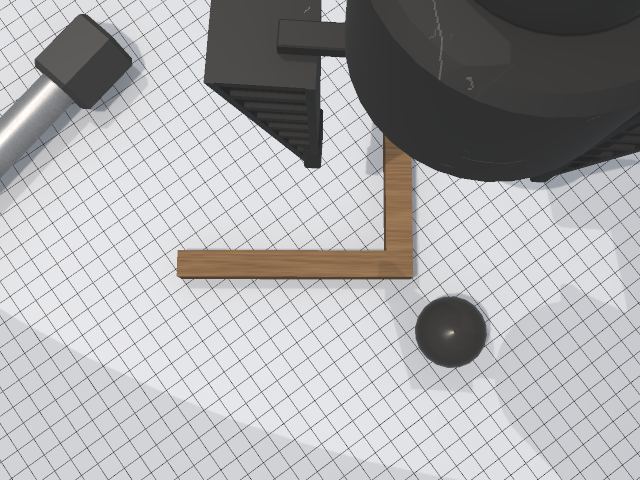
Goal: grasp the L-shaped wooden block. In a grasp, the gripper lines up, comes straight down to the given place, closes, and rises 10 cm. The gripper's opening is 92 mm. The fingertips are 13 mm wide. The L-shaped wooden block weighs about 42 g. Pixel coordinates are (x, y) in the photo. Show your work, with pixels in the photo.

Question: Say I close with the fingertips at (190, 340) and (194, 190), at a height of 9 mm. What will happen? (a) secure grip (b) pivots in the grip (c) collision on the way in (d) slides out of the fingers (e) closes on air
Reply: Way in: clear.
The fingers overlap it by 8 mm from their tips.
Width at the pads: 15 mm
Once gripped, the pads press on it head-on.
Weight: about 42 g
Center of mass: (343, 212), 97 mm horizontally from the middle of where it's gripped
The pads can hold that.
Answer: a
